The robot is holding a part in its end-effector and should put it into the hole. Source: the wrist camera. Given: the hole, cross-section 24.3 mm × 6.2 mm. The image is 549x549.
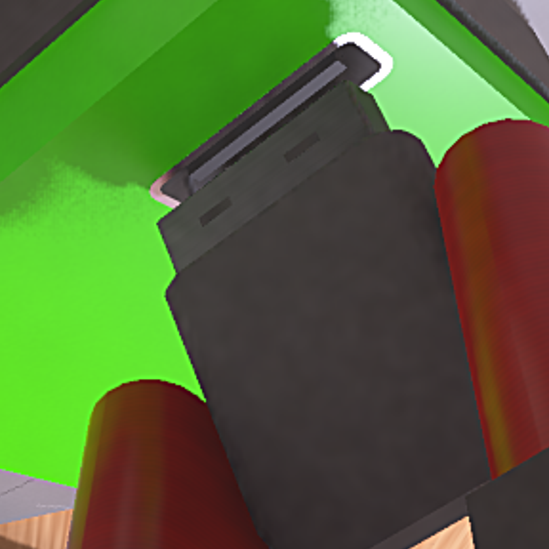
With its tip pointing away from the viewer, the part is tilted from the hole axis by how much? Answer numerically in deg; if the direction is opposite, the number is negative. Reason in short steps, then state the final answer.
Tip at (261, 159)
30 mm back along its center line: (392, 445)
If it were straight, that would be at (367, 436)
The difference has a component of 21.7 px away from the viewer
At about 5.18 px/mm, that's 21.7 / 5.18 = 4.2 mm
Its tail end leans asin(4.2 / 30) = 8° that way, so its tip points toward the viewer
Final answer: -8

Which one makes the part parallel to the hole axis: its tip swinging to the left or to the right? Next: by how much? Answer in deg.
right, 3°

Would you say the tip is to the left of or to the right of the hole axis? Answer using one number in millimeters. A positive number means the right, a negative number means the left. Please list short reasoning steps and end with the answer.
Tip at (261, 159), hole at (268, 129)
Gap along the axis ≈ 3.7 mm
Pushed straight in, it lands at (250, 130)
Its miss has a component of 17.4 px to the left
Scale that way ≈ 10.53 px/mm
Offset = 17.4 / 10.53 = 1.7 mm
Final answer: -1.7

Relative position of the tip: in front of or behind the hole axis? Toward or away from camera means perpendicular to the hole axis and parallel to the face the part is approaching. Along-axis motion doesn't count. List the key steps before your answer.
Tip at (261, 159), hole at (268, 129)
Gap along the axis ≈ 3.7 mm
Pushed straight in, it lands at (250, 130)
Its miss has a component of 5.0 px toward the viewer
Scale that way ≈ 6.69 px/mm
Offset = 5.0 / 6.69 = 0.7 mm
Final answer: in front
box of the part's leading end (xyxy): [152, 76, 374, 234]
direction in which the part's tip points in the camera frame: [-0.37, -0.82, 0.45]
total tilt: 9°
